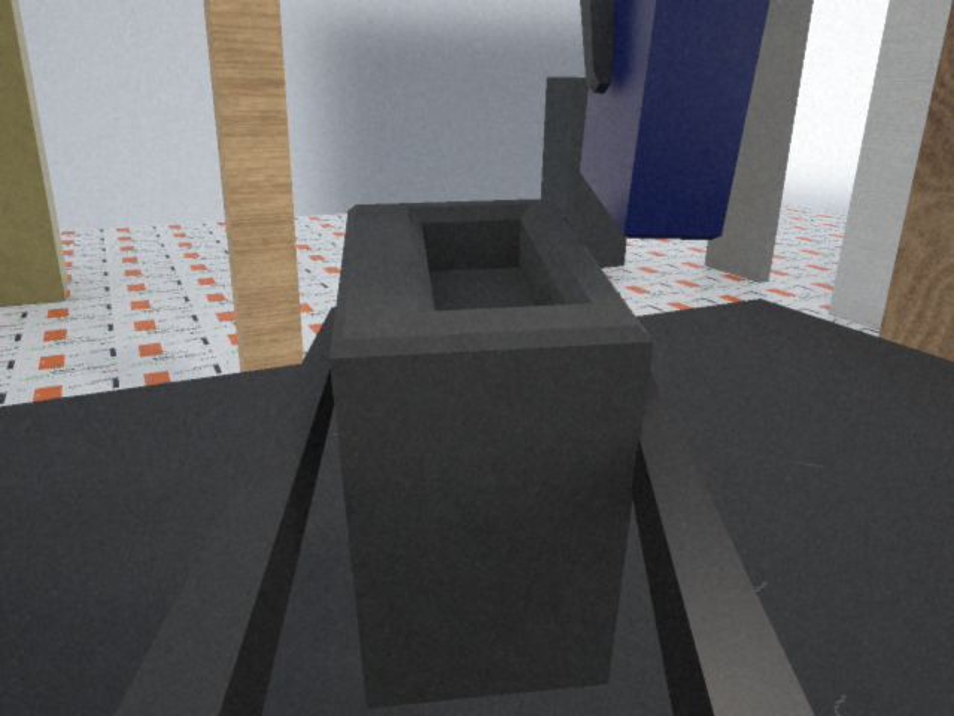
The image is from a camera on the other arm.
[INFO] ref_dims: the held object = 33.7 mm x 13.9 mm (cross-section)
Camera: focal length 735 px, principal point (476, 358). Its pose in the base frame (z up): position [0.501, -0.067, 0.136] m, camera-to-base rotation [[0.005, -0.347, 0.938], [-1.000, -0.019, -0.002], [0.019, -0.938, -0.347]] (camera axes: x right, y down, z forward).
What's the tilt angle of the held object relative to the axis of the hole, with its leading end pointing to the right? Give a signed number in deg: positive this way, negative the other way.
-2
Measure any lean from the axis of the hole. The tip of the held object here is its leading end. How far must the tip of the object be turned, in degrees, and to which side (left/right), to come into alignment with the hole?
2 degrees, right
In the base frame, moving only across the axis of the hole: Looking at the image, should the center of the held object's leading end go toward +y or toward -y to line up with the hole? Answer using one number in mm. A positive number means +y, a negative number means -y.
24.9
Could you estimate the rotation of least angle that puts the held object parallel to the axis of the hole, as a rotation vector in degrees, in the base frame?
[-2, 0, 0]
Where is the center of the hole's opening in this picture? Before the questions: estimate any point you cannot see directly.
(485, 247)
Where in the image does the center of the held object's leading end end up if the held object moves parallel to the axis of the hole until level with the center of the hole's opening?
(640, 211)
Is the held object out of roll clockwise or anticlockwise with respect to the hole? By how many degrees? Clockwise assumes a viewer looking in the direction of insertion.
Clockwise, 3°
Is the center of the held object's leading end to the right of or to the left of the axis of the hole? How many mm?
Right, 22.6 mm
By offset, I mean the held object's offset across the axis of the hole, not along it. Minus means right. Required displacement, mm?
22.6 mm
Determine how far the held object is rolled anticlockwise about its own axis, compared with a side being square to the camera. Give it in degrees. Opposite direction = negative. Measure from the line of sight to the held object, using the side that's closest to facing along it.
17
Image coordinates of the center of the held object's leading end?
(641, 206)
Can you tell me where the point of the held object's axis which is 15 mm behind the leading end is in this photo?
(655, 108)
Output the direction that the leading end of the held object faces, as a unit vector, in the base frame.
[0.14, 0.02, -0.99]
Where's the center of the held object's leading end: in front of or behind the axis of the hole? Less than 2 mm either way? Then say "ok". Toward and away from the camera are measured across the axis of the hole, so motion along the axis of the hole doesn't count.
Behind
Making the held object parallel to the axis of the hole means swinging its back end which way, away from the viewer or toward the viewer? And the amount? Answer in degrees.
Toward, 1°
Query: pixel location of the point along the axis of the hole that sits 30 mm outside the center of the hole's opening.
(487, 10)
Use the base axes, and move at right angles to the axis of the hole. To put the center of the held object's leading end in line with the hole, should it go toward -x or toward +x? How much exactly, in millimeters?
-x, 16.8 mm
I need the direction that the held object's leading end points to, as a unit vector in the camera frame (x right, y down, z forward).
[-0.04, 0.88, 0.47]
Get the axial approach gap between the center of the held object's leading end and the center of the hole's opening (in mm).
0.9 mm
